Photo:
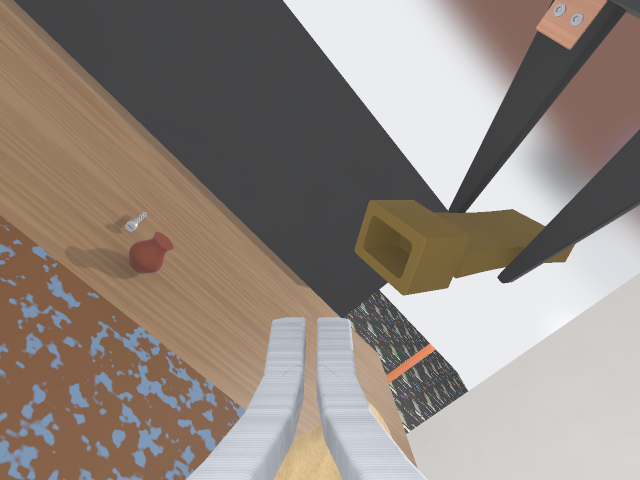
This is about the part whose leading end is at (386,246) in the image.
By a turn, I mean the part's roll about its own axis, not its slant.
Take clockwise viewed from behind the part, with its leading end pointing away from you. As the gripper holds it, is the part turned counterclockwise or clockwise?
clockwise
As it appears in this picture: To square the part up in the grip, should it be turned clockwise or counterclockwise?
clockwise
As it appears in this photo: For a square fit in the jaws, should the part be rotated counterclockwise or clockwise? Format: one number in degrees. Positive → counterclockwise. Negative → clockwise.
-16.3
